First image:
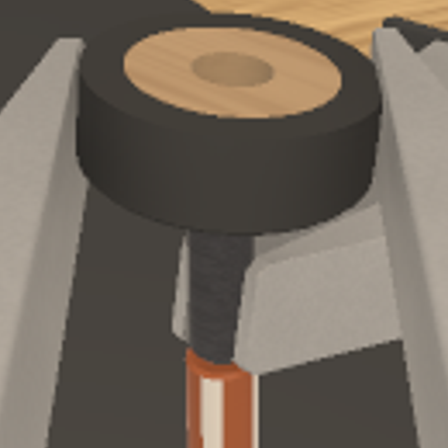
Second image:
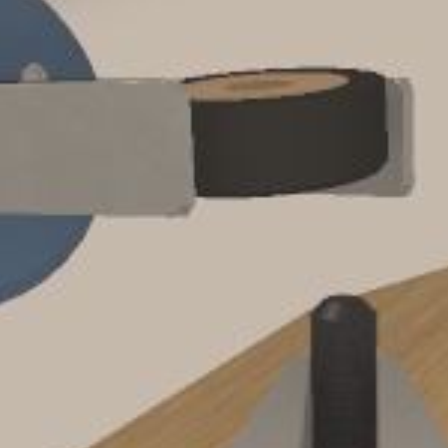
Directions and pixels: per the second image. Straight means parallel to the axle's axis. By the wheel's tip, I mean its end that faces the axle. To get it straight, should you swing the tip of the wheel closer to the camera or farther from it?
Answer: closer
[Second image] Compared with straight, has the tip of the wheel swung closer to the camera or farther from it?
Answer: farther
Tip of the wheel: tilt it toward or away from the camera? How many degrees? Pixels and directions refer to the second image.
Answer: Toward, 5°
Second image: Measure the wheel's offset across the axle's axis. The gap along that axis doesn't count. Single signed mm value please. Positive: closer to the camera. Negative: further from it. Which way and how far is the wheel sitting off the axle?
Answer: -12.0
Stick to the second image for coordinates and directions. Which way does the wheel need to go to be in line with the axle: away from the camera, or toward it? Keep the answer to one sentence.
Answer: It needs to go toward the camera.
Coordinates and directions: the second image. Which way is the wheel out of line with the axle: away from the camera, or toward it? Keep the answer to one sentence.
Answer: It is out of line away from the camera.
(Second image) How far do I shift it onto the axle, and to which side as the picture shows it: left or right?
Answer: 9.5 mm to the right
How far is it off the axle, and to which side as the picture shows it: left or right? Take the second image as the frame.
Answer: 9.5 mm to the left
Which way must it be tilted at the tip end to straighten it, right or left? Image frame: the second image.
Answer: left
